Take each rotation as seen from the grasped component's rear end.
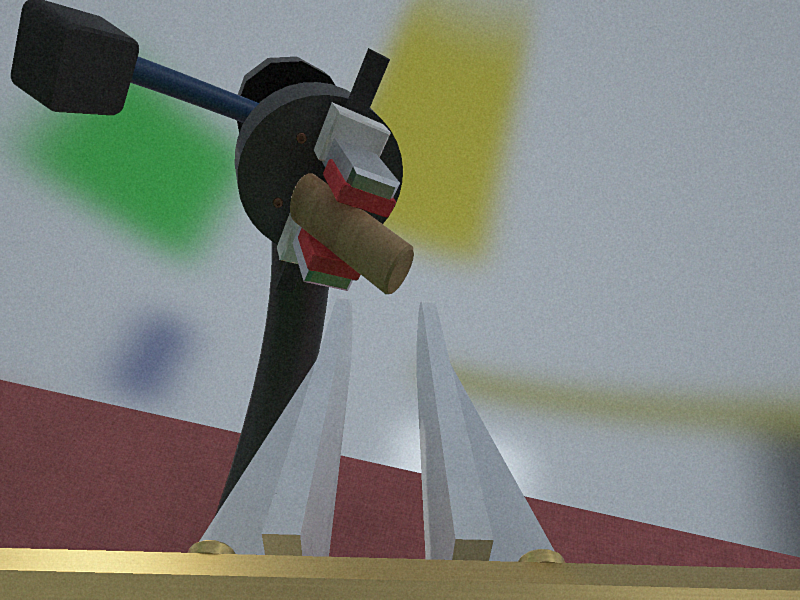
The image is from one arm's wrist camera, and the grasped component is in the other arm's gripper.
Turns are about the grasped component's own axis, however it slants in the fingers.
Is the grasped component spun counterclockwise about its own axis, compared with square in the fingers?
no
